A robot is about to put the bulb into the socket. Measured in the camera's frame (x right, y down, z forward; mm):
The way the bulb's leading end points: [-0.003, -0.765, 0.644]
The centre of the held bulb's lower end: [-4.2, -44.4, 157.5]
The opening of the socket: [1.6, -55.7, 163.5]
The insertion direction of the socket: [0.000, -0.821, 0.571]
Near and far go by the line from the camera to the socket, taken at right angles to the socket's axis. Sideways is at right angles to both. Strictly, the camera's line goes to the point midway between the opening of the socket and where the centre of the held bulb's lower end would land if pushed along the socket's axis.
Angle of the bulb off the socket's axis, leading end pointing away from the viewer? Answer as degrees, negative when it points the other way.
5
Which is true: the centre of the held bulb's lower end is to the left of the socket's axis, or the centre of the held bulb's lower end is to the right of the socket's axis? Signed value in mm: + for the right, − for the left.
-6
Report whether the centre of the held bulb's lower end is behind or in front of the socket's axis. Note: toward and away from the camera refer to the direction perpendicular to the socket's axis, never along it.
behind
